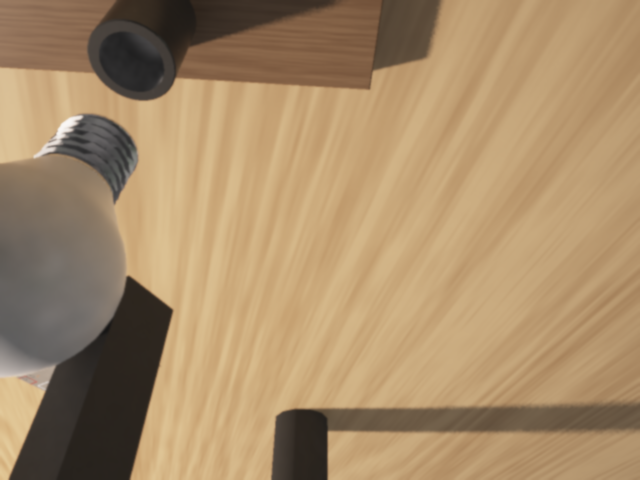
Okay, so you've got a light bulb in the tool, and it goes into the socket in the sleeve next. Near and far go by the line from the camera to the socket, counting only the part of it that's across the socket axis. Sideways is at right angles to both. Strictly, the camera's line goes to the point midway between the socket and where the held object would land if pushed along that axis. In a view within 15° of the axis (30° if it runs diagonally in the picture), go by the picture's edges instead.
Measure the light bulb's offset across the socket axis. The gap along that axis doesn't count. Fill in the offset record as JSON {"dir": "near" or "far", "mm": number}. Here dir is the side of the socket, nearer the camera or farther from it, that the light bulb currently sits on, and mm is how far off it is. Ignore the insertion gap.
{"dir": "near", "mm": 2.7}

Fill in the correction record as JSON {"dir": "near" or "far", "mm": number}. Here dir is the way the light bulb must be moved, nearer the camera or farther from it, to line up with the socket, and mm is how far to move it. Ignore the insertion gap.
{"dir": "far", "mm": 2.7}

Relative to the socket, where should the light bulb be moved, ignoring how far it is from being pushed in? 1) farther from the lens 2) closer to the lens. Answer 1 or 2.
1

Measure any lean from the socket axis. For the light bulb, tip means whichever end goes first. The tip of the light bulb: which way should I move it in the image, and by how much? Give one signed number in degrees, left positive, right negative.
4°

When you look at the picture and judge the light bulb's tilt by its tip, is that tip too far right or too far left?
The tip is too far right.

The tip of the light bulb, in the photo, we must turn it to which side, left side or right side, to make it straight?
left

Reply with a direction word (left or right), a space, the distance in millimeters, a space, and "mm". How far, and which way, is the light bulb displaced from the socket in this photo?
right 3.0 mm

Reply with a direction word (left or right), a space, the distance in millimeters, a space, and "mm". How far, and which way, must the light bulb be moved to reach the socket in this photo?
left 3.0 mm

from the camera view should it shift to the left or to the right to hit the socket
to the left
